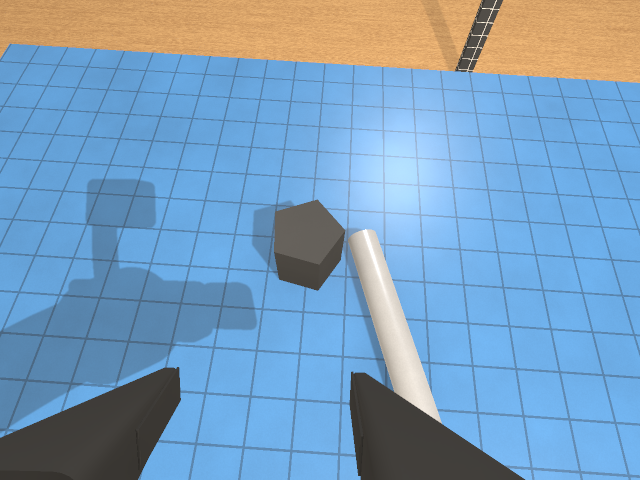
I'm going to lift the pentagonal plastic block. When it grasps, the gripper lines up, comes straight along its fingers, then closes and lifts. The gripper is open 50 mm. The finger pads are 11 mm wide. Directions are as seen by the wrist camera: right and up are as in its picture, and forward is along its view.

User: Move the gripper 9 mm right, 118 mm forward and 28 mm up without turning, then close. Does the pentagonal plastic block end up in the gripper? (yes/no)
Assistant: no

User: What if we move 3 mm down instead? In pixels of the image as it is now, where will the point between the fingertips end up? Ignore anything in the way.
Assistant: (265, 396)

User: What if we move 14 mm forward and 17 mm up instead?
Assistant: (271, 320)

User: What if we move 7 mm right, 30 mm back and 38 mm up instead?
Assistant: (280, 263)
